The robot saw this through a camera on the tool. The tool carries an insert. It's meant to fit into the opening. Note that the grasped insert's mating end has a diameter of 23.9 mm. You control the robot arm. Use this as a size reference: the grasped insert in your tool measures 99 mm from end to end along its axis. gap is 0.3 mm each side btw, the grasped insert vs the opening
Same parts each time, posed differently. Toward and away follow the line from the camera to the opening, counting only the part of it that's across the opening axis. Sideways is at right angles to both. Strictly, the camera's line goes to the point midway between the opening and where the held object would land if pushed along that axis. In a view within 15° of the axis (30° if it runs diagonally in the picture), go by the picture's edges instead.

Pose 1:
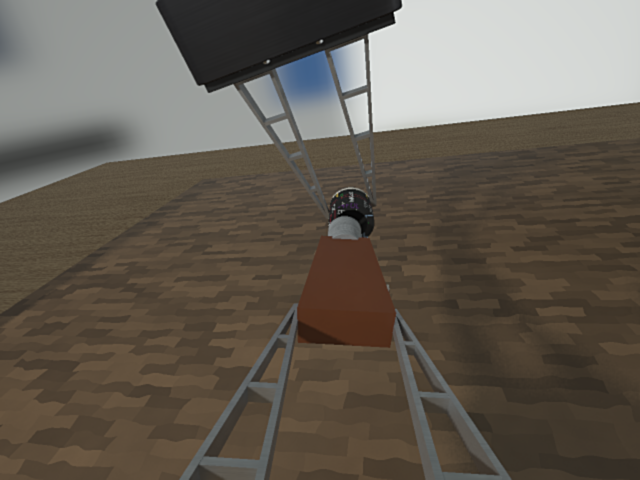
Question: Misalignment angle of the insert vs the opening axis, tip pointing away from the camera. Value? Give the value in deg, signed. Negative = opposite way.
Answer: 0

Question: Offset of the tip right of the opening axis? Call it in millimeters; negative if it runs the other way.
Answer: -5.3

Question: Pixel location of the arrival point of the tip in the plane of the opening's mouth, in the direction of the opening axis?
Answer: x=344, y=222

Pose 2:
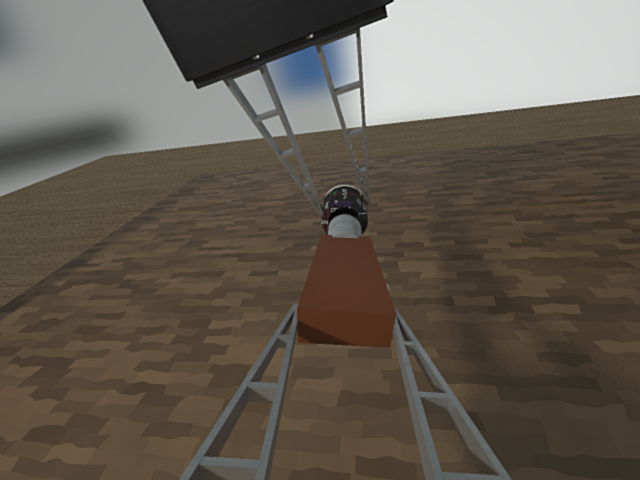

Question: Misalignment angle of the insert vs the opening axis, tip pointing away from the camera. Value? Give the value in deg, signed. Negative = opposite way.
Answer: 0

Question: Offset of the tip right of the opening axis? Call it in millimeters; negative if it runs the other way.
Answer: 0.0

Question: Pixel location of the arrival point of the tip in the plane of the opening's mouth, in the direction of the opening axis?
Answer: x=344, y=222

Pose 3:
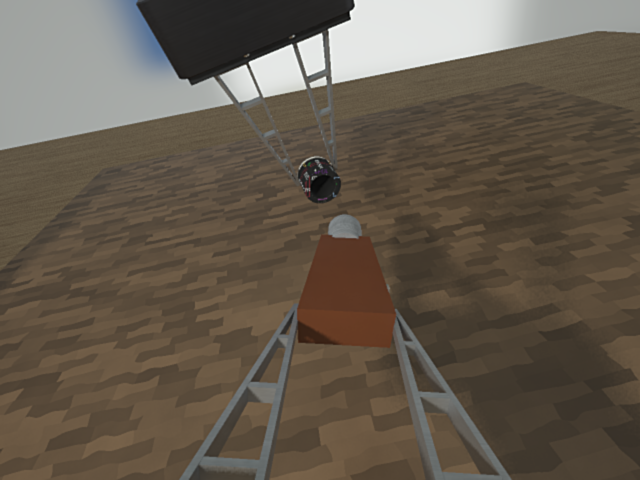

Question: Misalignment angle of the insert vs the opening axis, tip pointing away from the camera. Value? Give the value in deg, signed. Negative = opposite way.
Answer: +12

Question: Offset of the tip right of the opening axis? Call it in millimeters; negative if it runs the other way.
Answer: -0.5

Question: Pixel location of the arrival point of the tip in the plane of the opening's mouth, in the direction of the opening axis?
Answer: x=319, y=181

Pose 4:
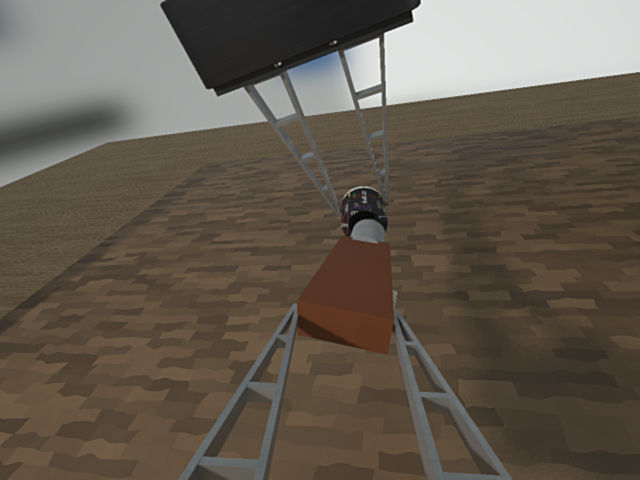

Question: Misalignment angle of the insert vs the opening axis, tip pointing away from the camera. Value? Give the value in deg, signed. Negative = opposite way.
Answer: +6

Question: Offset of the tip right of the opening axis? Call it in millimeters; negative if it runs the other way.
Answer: +3.3

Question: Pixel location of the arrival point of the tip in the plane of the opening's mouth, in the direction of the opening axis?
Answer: x=369, y=225

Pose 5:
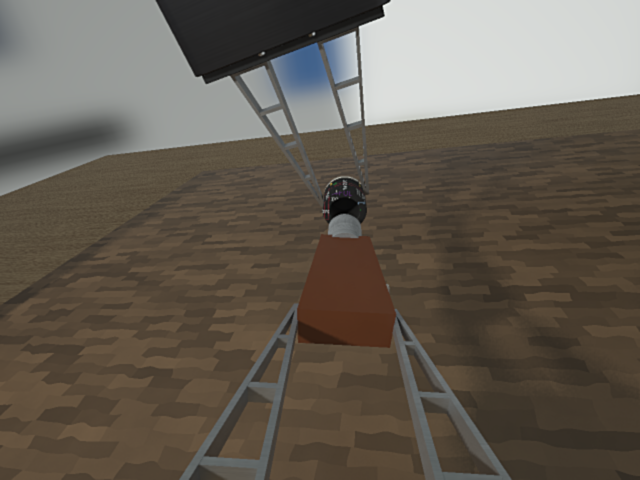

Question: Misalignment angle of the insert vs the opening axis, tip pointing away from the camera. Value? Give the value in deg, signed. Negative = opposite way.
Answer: 0

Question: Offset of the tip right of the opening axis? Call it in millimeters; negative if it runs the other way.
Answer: 0.0

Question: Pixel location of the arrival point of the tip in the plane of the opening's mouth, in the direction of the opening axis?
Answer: x=344, y=211

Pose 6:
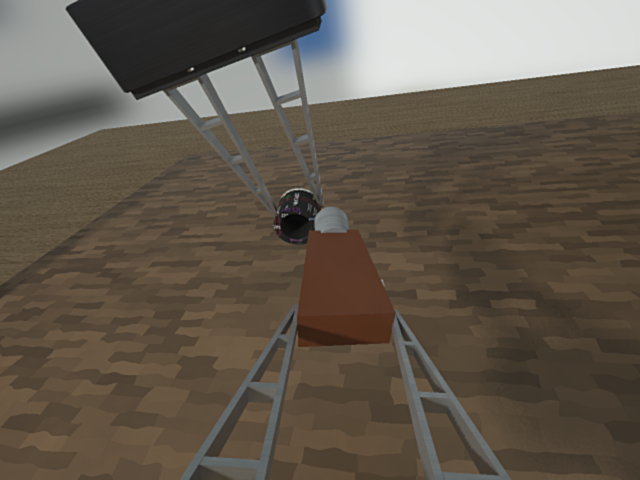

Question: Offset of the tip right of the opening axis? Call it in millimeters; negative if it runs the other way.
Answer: +24.6

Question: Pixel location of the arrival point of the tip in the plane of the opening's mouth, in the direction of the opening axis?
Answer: x=330, y=213

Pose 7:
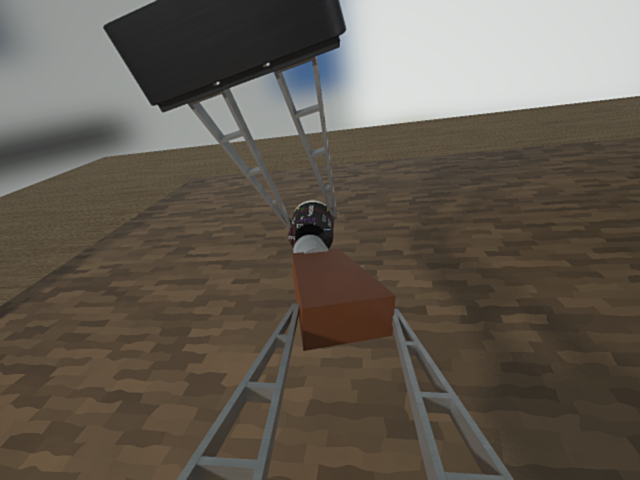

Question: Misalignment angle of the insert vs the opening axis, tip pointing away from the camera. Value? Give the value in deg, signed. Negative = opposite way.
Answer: +14

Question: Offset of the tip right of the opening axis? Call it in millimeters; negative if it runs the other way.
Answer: -0.9

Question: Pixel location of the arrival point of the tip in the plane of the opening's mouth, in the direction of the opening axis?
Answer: x=309, y=239

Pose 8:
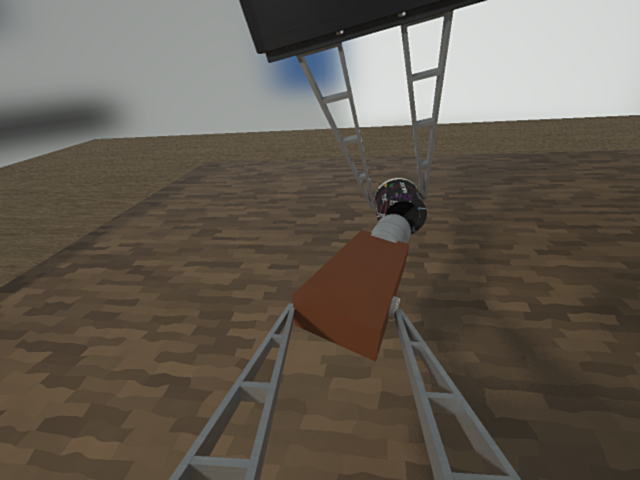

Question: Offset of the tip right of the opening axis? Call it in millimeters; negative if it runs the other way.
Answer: -5.9

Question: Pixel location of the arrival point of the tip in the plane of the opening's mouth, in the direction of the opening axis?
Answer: x=394, y=220
